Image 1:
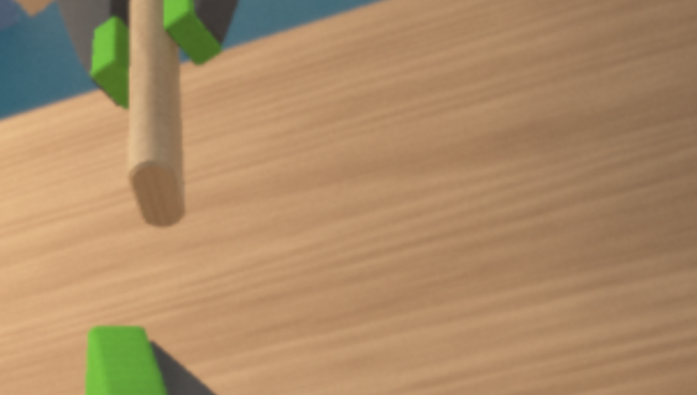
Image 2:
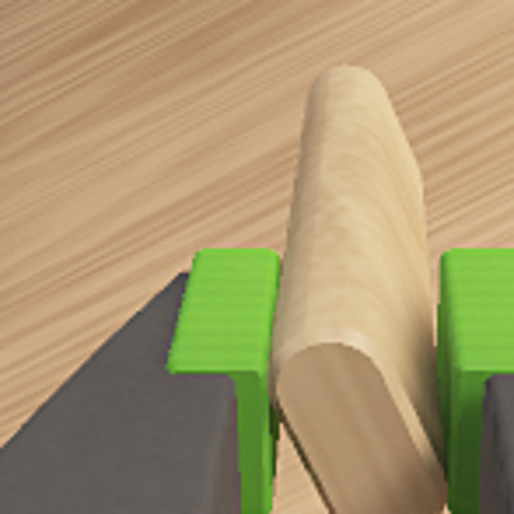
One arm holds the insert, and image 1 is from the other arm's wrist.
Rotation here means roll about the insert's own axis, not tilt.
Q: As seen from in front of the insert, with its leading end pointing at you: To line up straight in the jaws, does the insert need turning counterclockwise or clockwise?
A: Counterclockwise

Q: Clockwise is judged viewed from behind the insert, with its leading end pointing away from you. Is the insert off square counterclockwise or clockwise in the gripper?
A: Counterclockwise

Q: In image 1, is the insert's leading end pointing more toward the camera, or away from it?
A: Toward
